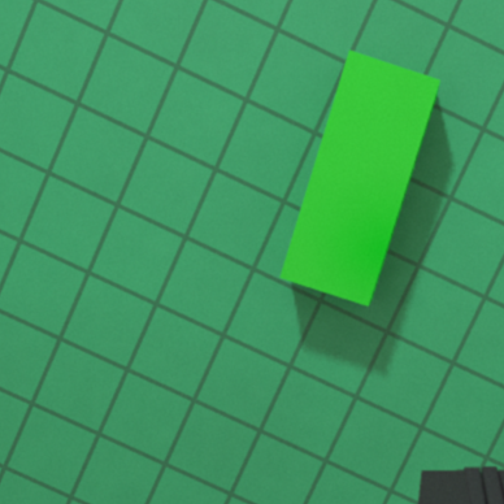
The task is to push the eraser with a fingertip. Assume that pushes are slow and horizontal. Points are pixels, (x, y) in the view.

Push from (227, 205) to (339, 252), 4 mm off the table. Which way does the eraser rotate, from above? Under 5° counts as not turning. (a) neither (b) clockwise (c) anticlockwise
c
